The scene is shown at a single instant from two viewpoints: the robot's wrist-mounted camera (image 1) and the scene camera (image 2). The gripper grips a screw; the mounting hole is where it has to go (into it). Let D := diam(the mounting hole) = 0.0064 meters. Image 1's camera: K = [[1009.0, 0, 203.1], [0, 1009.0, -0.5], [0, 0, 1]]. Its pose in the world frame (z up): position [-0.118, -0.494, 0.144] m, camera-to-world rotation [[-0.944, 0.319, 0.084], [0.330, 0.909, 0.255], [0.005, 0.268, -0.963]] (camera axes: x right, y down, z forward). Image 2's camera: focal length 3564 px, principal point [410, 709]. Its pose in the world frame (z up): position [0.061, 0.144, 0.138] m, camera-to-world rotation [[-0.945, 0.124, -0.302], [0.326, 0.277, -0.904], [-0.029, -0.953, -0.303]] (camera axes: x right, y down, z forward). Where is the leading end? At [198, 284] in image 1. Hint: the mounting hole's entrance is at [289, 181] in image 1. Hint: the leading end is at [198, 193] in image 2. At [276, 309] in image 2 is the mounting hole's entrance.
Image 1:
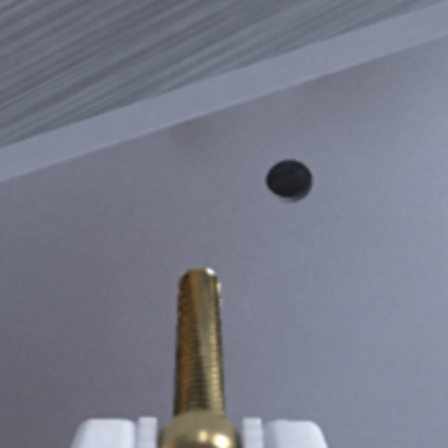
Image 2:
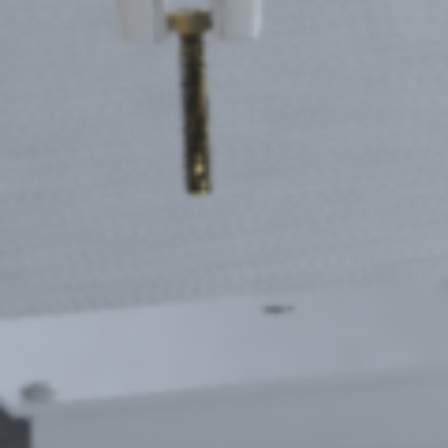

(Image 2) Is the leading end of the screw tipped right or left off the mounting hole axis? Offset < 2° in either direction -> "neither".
neither
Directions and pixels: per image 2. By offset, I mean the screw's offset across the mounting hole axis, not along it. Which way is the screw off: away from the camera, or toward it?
toward
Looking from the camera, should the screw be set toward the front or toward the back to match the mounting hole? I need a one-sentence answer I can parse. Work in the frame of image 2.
It should be set toward the back.
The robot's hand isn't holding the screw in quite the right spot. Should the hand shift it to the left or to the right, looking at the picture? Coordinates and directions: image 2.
It should shift it to the right.
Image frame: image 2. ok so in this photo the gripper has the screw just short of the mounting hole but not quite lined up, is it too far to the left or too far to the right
too far to the left
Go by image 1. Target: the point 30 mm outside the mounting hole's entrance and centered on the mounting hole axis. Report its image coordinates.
[313, 305]
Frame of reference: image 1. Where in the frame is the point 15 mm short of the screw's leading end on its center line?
[199, 363]
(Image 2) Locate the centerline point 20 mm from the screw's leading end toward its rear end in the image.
[193, 73]
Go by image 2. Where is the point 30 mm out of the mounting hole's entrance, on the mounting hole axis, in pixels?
[269, 133]
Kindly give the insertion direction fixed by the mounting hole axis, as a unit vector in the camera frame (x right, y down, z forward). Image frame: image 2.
[0.03, 0.95, 0.30]
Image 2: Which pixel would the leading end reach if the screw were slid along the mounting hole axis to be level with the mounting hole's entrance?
[204, 314]
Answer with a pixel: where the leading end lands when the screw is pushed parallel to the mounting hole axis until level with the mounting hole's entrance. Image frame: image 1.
[198, 202]
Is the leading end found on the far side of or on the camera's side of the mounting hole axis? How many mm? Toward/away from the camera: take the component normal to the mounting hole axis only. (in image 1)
1.8 mm to the far side
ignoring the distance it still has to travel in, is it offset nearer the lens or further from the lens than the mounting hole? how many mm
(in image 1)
further from the lens, 1.8 mm
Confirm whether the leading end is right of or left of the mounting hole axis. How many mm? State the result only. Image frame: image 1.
12.5 mm left
